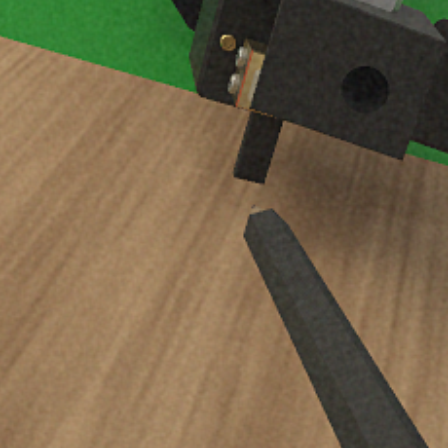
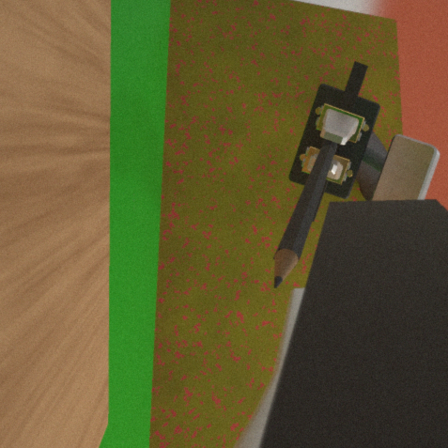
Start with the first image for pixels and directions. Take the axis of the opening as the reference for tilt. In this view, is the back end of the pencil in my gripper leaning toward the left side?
No

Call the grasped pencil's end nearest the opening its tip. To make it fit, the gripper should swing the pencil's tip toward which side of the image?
Right

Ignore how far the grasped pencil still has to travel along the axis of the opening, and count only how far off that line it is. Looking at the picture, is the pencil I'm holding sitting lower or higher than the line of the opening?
lower

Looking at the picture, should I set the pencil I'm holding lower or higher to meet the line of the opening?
higher

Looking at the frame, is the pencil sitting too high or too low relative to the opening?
Too low

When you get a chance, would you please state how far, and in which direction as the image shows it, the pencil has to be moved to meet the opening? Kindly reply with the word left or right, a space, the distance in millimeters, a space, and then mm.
right 22.1 mm

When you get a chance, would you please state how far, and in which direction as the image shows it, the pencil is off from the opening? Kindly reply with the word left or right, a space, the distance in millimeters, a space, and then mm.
left 22.1 mm
